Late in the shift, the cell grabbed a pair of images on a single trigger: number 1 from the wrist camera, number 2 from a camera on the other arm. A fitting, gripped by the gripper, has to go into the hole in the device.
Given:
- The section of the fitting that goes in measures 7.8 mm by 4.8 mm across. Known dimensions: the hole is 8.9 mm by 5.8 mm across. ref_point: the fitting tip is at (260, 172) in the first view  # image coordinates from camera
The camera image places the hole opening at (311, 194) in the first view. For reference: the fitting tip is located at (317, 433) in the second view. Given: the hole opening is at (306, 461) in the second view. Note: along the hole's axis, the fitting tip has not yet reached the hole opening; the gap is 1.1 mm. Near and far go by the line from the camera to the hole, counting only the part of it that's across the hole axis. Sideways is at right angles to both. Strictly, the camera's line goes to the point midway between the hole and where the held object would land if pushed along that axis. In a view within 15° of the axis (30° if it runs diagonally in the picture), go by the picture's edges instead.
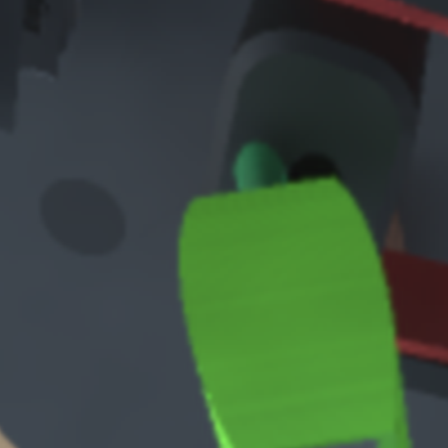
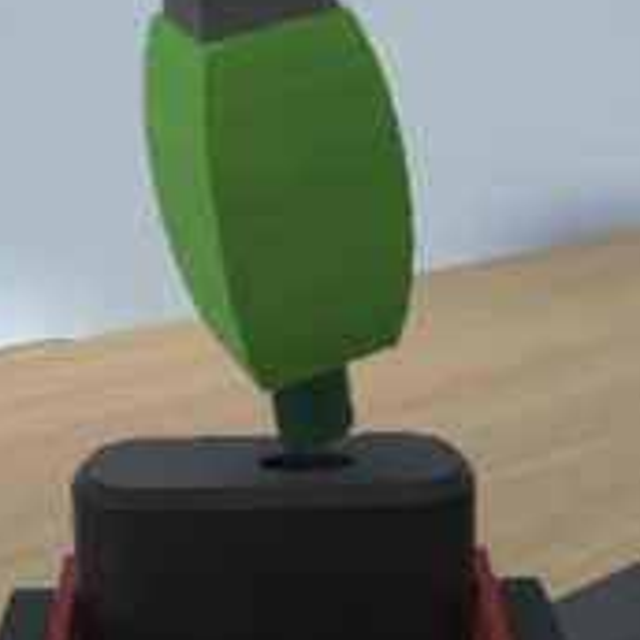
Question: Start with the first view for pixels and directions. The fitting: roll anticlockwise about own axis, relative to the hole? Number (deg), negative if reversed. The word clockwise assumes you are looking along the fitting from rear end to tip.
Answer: 21

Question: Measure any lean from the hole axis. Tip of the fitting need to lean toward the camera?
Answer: No

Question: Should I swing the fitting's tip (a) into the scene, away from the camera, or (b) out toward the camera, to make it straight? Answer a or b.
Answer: a

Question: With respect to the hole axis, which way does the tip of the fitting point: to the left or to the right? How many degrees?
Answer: 17° left

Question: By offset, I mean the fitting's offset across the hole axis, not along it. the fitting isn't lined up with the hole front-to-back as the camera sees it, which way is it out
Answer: forward, toward the camera

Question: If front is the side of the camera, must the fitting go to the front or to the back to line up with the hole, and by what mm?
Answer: To the back, 1.1 mm.
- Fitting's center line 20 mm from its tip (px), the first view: (289, 313)
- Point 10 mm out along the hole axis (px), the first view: (300, 243)
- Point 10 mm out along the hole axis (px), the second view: (305, 355)
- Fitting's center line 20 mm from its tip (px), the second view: (287, 246)
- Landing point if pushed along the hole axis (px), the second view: (317, 444)
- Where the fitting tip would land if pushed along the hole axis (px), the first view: (261, 167)
